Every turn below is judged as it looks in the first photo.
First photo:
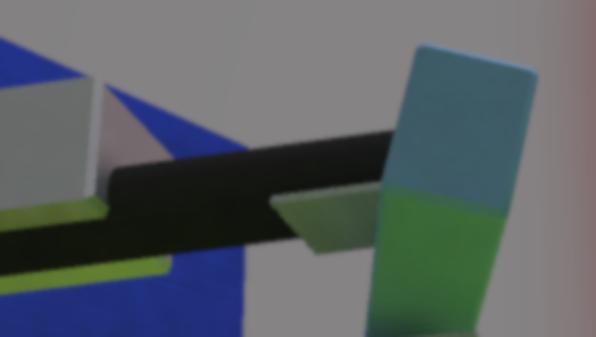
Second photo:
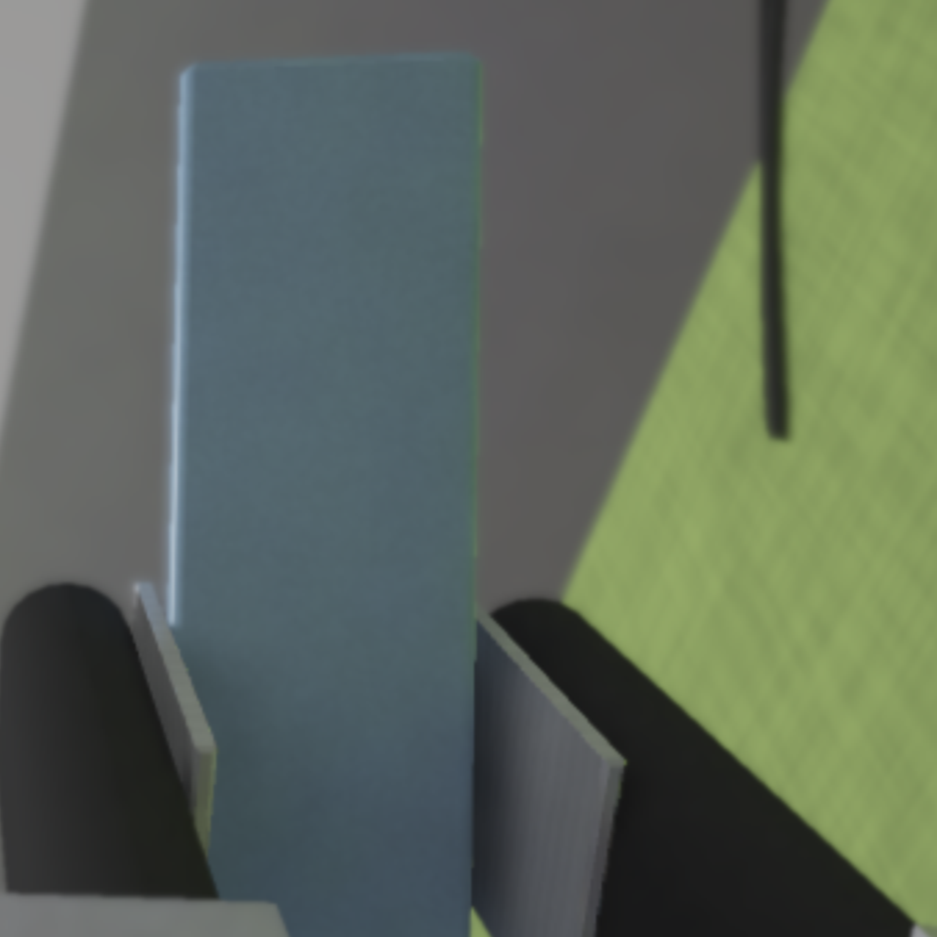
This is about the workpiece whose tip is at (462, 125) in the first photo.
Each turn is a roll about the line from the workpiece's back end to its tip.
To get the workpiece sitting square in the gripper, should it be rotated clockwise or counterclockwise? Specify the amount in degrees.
Counterclockwise, 13°
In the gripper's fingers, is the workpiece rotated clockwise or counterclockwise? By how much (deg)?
Clockwise, 13°
